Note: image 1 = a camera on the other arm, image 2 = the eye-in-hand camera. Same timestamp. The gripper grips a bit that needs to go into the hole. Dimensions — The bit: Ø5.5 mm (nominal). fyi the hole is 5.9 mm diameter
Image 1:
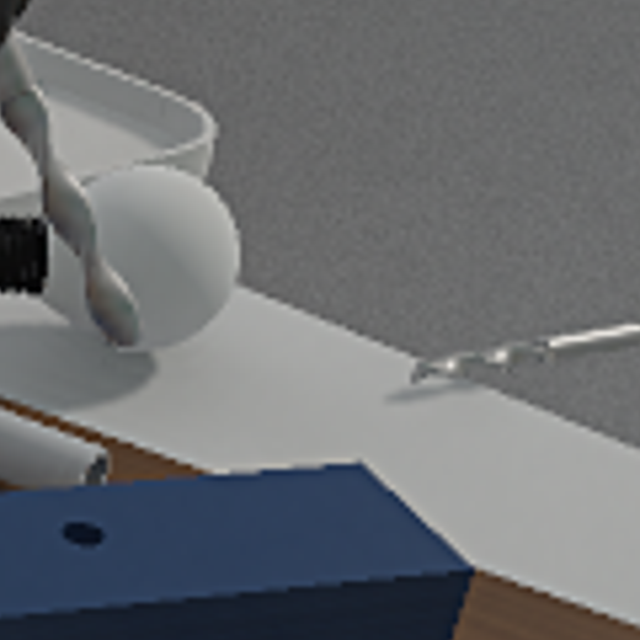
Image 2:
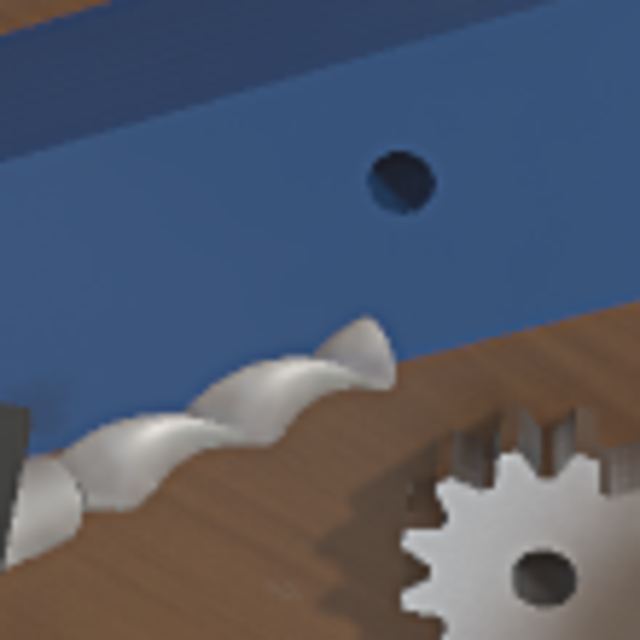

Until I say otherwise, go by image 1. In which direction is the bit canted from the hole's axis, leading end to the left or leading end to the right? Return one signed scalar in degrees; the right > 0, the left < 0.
+32.4
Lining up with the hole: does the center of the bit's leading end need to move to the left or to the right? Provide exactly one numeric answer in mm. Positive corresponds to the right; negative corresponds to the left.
-0.7
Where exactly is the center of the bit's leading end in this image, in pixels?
(127, 340)
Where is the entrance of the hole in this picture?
(83, 534)
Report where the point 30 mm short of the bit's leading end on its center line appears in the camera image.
(28, 123)
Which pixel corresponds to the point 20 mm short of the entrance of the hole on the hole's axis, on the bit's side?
(109, 401)
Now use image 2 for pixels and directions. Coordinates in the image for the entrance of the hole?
(401, 182)
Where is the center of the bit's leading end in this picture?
(377, 352)
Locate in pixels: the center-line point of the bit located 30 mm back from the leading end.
(96, 477)
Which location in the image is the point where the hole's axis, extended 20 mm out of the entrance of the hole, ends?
(381, 285)
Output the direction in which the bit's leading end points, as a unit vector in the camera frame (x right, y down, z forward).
[0.62, -0.14, 0.77]
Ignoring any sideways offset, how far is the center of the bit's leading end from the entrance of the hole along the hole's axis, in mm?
29.1 mm
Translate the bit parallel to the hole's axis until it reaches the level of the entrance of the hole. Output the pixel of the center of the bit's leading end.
(407, 193)
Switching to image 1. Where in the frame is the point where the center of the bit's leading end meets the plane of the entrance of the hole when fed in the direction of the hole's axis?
(87, 538)
